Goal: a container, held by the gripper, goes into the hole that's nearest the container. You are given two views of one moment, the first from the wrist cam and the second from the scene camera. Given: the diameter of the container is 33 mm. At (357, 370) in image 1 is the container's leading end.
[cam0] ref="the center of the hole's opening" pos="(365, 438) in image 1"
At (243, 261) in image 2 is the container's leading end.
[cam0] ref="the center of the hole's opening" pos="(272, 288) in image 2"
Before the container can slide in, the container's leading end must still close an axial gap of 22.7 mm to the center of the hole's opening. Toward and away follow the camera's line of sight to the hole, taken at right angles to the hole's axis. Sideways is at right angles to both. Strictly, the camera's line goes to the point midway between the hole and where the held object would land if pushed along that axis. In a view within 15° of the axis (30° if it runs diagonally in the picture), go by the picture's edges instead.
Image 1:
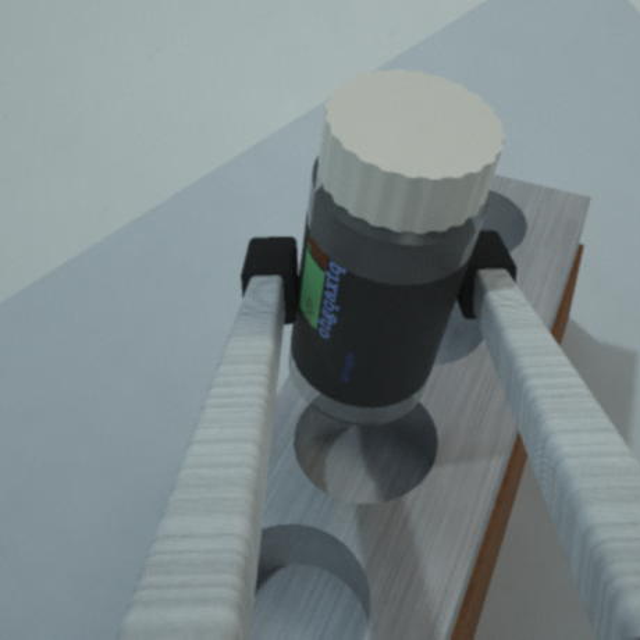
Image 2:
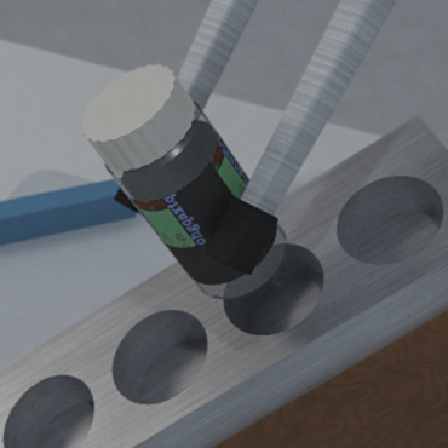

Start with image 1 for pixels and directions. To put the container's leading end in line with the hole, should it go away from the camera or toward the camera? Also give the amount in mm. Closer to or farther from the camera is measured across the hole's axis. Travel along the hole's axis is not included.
Toward, 3.8 mm
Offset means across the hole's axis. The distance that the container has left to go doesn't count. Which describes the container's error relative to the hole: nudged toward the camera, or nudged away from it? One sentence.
It's nudged away from the camera.
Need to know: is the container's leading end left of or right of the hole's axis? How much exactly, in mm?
Left, 2.1 mm
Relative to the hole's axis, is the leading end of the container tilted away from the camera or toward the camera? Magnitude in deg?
Away, 2°
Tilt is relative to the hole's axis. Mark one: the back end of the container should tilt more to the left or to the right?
left
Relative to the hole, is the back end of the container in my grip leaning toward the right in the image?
Yes
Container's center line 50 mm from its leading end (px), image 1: (393, 215)
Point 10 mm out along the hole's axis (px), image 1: (365, 415)
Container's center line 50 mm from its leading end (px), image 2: (166, 155)
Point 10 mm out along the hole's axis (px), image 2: (261, 272)
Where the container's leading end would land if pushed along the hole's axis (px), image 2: (269, 299)
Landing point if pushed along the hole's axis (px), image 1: (357, 425)
